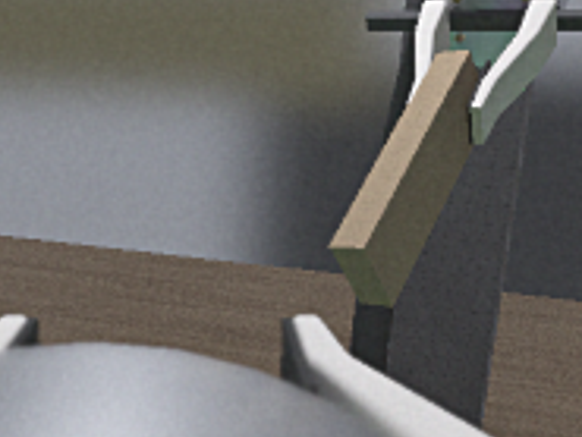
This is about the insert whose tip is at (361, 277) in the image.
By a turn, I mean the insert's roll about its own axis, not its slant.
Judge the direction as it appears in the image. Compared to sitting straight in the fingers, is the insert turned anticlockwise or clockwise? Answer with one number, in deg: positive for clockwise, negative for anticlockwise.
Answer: -11
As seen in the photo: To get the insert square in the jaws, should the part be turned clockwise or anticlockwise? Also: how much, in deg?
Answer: Clockwise, 11 degrees
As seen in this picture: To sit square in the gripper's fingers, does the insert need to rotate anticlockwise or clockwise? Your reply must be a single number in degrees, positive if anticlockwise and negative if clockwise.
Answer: -11
